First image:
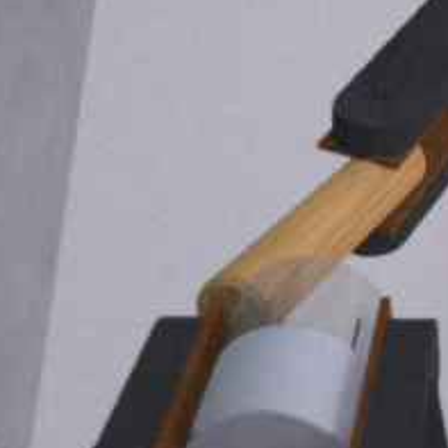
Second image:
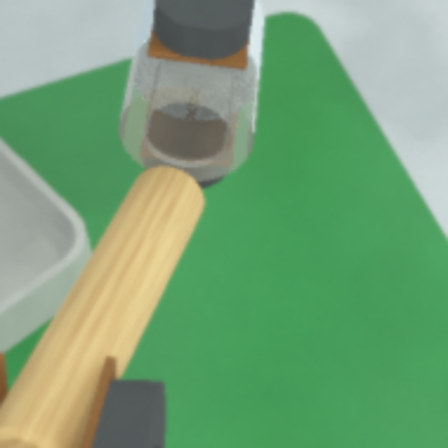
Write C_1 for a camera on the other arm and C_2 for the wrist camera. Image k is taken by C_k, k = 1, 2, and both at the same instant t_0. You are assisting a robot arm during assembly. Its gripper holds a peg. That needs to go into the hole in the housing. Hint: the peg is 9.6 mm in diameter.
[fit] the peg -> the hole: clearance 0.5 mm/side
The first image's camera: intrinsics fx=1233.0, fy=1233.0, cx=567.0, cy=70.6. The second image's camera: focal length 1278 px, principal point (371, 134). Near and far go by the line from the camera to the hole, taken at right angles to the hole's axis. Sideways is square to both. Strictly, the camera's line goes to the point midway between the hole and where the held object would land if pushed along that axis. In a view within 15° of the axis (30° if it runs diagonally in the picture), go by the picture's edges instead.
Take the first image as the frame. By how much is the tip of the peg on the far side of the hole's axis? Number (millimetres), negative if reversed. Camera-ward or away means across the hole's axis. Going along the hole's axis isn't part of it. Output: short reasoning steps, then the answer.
The first image: tip at (230, 316), hole at (314, 316)
The second image: tip at (170, 194), hole at (186, 135)
Let g be the gap along the axis, d the offset away from the first image's camera, and s the offset to the right in the first image
s ≈ -9.0 mm
In the first image it looks -2.2 mm out along the axis: 0.65 g - 0.76 d - 0.04 s = -2.2
In the second image it looks 8.1 mm out along the axis: 0.71 g + 0.25 d - 0.66 s = 8.1
Solving: g = 1.4 mm, d = 4.6 mm
So: 4.6
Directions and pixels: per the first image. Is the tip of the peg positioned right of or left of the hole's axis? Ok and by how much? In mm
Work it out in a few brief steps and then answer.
Tip at (230, 316), hole at (314, 316)
Gap along the axis ≈ 1.3 mm
Pushed straight in, it lands at (227, 324)
Its miss has a component of 80.3 px left
Scale that way ≈ 8.89 px/mm
Offset = 80.3 / 8.89 = 9.0 mm
So: Left, 9.0 mm
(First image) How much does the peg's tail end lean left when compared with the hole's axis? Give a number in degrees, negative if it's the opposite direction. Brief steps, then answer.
Tip at (230, 316)
30 mm back along its center line: (338, 215)
If it were straight, that would be at (283, 174)
The difference has a component of 65.0 px right
At about 7.38 px/mm, that's 65.0 / 7.38 = 8.8 mm
Its tail end leans asin(8.8 / 30) = 17° that way, so its tip points left
So: -17
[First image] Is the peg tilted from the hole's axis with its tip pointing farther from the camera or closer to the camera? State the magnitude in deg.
Closer, 6°
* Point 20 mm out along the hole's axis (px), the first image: (342, 215)
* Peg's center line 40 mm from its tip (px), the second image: (64, 388)
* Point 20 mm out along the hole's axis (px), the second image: (169, 255)
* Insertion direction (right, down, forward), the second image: [0.00, -0.70, 0.71]
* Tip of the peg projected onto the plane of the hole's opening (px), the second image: (171, 187)
